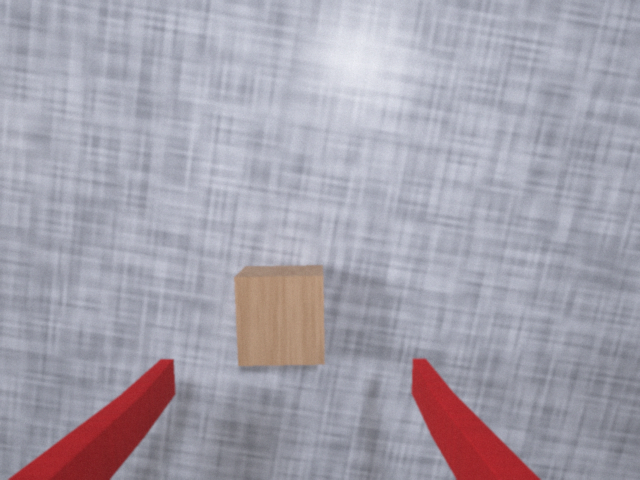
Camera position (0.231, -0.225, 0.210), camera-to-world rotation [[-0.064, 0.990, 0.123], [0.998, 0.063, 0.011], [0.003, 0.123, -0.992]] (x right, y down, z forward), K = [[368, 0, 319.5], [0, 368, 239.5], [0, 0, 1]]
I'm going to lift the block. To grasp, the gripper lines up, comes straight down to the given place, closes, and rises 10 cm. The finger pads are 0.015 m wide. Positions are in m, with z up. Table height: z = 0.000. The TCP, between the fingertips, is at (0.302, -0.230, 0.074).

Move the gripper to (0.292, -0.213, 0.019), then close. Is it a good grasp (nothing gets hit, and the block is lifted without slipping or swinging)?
No.
